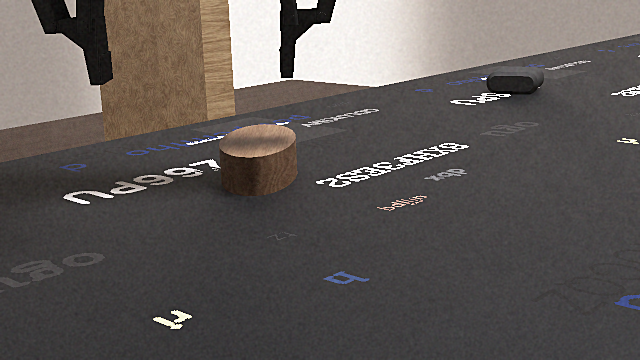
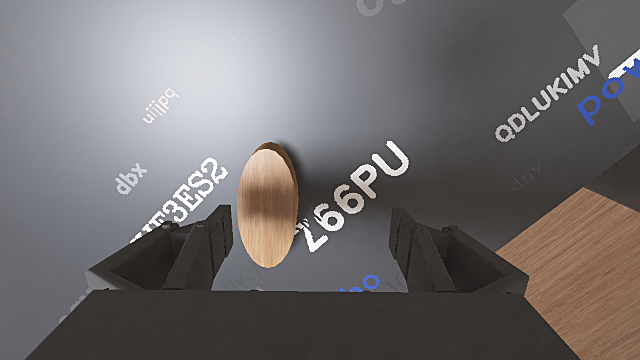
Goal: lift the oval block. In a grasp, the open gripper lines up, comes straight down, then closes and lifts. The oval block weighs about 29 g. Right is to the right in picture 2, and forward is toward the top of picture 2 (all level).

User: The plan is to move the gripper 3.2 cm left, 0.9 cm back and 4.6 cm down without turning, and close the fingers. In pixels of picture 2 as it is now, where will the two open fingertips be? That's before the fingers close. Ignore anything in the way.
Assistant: (203, 205) and (328, 207)

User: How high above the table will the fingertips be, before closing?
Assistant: 0.7 cm

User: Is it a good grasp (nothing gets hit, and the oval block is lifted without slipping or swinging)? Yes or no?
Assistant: Yes

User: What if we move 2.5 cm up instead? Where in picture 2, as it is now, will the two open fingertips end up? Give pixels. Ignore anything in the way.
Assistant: (219, 249) and (401, 251)
